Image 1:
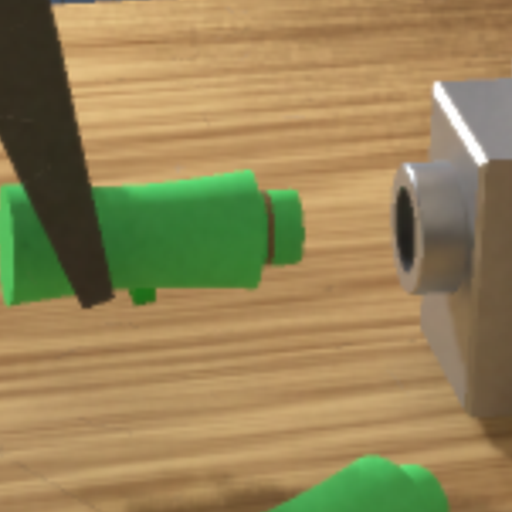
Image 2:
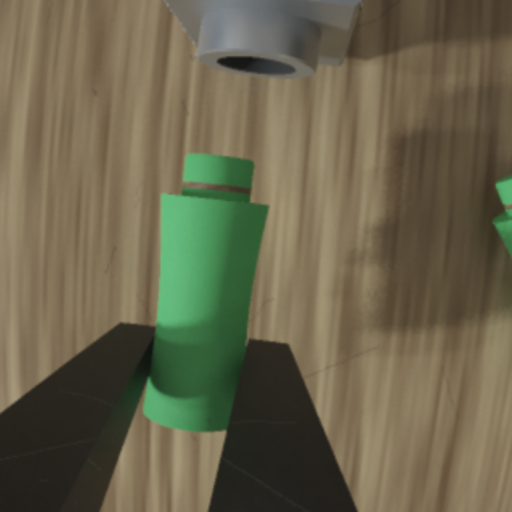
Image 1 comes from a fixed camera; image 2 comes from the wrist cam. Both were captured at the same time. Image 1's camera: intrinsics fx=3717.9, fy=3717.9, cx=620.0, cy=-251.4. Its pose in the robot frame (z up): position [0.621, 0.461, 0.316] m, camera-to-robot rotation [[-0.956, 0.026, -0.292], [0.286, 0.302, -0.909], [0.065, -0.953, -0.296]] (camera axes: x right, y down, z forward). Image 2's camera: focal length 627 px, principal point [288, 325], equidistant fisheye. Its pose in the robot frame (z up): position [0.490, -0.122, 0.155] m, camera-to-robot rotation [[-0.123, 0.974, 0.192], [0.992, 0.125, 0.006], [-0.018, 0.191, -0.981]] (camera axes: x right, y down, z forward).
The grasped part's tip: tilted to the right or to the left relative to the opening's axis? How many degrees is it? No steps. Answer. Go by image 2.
0°

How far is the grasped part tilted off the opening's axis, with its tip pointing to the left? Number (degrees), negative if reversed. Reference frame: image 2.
0

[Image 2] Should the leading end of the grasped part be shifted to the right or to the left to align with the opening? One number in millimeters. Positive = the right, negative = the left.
4.6
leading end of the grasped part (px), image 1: [296, 226]
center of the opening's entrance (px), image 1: [405, 229]
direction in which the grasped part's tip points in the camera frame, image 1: [0.96, -0.03, 0.29]
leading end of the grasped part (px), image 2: [220, 157]
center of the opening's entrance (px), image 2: [256, 65]
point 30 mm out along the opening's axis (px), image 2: [237, 216]
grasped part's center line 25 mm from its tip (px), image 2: [206, 283]
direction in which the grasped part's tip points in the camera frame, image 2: [0.12, -0.97, -0.19]
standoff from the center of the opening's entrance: 18.9 mm
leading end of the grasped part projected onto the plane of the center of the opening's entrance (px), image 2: [232, 63]
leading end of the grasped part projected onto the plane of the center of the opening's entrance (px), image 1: [399, 219]

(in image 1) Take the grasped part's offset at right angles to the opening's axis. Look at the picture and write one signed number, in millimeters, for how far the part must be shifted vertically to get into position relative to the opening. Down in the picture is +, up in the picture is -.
+1.8 mm

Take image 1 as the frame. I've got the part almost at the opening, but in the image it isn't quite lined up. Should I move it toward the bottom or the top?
bottom
